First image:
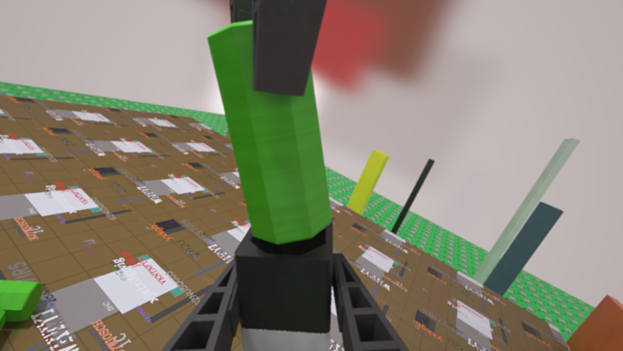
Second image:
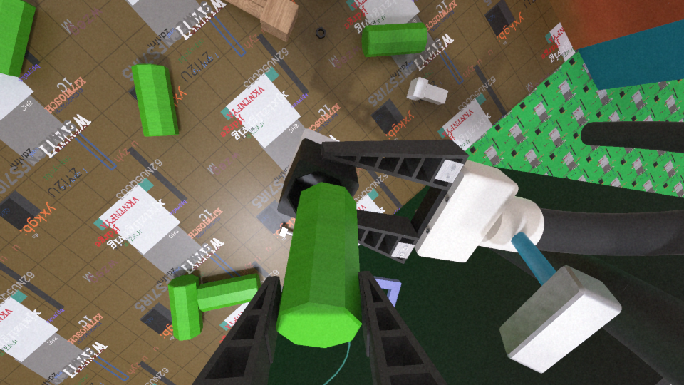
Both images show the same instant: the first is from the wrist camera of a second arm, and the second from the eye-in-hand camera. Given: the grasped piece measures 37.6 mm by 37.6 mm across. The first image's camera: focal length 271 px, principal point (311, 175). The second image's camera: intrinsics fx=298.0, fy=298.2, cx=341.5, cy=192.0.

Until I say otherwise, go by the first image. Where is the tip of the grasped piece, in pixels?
(292, 223)
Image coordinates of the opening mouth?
(289, 233)
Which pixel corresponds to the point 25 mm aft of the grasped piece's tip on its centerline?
(283, 175)
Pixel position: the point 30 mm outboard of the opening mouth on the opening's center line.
(288, 178)
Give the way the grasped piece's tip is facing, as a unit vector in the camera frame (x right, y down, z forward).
[0.14, 0.95, 0.29]
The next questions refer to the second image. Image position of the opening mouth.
(317, 197)
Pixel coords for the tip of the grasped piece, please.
(326, 204)
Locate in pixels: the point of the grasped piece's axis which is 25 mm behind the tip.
(324, 231)
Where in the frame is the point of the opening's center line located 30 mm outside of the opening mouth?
(316, 223)
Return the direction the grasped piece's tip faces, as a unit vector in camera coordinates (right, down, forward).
[0.01, -0.62, 0.78]
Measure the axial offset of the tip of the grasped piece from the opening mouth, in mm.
8.6
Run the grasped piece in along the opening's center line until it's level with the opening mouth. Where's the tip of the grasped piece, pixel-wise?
(326, 198)
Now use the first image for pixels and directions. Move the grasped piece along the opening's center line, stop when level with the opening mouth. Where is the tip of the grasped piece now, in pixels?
(292, 239)
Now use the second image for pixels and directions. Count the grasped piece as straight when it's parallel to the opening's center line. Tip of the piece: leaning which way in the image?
Right
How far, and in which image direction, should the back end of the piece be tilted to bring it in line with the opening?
2° to the right
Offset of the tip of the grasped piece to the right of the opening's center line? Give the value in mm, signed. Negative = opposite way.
6.4
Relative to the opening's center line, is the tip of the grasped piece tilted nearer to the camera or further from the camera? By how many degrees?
8° nearer
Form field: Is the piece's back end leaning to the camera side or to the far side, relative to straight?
The back end leans 8° to the far side.
